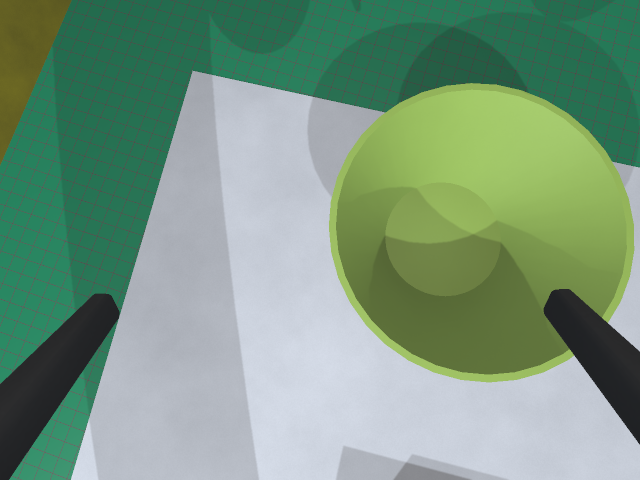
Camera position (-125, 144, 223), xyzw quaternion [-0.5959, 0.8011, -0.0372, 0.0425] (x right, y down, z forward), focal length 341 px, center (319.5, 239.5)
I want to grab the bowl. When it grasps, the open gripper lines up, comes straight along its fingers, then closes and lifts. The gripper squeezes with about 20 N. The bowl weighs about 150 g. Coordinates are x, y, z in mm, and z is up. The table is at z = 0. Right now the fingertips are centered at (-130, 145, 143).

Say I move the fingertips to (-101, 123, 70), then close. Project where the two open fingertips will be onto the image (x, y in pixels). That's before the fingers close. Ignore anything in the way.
(246, 216) and (467, 213)

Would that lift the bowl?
No

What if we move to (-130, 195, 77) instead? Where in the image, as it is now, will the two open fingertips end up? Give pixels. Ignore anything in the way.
(100, 325) and (335, 324)

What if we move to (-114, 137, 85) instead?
(214, 249) and (460, 245)
